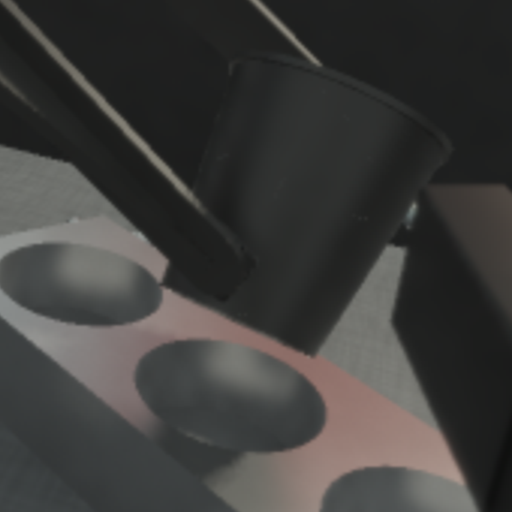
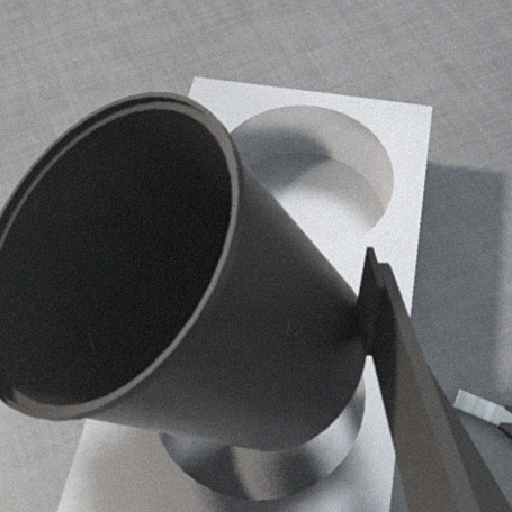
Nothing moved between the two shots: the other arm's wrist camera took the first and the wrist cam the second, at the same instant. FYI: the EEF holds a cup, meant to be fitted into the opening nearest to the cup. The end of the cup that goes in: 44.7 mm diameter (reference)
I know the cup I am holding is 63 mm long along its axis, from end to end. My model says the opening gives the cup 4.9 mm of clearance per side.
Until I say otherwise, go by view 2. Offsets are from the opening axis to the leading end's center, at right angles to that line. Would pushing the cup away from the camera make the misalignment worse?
No
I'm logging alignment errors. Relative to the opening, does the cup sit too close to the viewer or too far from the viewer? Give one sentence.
It sits too close to the viewer.
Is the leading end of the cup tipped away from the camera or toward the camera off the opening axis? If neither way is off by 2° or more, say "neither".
neither
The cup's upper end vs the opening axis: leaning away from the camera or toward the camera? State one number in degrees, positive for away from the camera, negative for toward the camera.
-1
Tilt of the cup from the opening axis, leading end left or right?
Right
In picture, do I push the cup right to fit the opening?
No
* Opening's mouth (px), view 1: (230, 391)
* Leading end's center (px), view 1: (236, 321)
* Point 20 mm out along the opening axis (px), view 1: (246, 330)
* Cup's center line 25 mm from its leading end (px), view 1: (277, 236)
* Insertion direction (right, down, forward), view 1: [-0.15, 0.88, 0.46]
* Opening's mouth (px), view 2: (257, 389)
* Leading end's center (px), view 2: (280, 352)
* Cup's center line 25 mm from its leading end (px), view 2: (216, 315)
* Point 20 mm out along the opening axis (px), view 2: (254, 358)
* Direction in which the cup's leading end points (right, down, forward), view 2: [0.57, 0.45, 0.69]
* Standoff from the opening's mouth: 24.6 mm
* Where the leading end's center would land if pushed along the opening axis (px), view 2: (280, 391)
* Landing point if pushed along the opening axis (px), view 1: (216, 398)
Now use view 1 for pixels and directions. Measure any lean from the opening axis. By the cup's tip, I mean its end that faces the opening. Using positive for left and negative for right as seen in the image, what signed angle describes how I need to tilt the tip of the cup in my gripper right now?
-11°
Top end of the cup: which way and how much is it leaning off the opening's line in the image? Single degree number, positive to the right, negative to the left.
11°
